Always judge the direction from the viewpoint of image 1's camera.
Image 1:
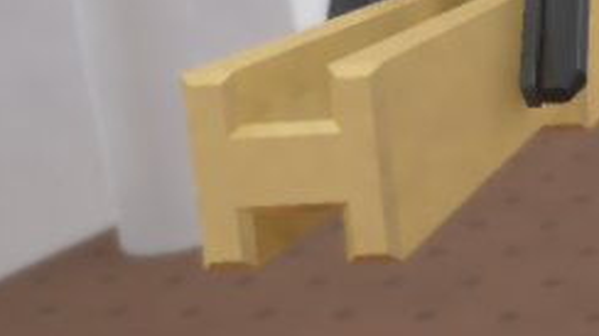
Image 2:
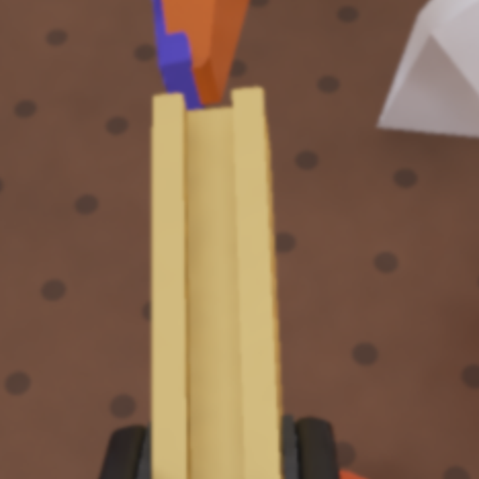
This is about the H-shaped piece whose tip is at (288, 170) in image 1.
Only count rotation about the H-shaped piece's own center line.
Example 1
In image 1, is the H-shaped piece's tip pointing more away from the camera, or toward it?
toward

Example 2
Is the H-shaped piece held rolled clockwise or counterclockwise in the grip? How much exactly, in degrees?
clockwise, 3 deg

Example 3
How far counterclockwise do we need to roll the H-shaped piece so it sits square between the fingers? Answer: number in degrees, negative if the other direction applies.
3
